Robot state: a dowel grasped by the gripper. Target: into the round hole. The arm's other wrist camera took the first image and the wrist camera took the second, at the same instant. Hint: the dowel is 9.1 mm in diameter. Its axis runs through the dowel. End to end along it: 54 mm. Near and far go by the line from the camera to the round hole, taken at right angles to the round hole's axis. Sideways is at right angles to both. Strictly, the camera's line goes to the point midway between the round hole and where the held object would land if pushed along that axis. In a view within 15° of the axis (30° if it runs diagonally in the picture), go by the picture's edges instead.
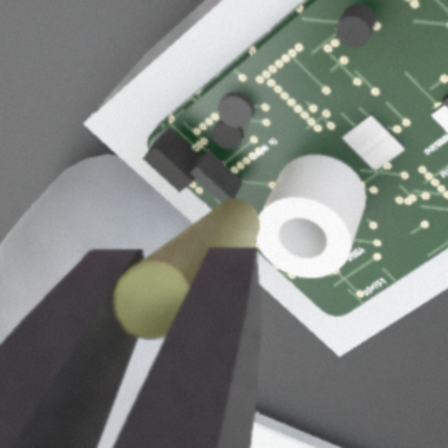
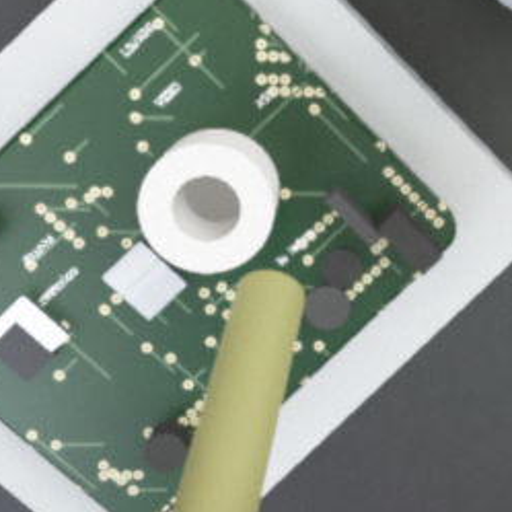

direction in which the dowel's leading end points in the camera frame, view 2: [0.03, -0.64, 0.77]
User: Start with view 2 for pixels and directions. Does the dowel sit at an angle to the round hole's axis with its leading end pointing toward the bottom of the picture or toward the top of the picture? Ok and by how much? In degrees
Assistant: up, 29 degrees
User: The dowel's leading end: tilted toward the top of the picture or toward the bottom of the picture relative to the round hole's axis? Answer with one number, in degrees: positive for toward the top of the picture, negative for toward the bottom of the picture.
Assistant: 29
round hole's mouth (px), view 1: [302, 238]
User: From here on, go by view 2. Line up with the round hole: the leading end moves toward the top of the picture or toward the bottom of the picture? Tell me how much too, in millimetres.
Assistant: up, 9 mm
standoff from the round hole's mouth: 10 mm
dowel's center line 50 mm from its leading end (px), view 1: [159, 294]
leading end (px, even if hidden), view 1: [235, 225]
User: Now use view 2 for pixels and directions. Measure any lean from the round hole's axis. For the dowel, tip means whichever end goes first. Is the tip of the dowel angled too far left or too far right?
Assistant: Too far right
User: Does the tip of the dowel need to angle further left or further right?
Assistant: Further left
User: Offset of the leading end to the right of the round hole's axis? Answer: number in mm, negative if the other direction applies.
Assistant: 9
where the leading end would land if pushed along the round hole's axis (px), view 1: [252, 192]
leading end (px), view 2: [271, 292]
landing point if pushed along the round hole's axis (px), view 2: [275, 272]
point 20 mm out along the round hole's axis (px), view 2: [187, 244]
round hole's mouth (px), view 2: [206, 208]
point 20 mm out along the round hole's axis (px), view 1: [271, 316]
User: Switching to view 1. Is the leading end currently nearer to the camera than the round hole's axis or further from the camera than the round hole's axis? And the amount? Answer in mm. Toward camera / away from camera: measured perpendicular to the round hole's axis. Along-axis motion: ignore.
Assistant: nearer, 5 mm
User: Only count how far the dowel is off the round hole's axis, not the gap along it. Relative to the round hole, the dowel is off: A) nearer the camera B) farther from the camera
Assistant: A
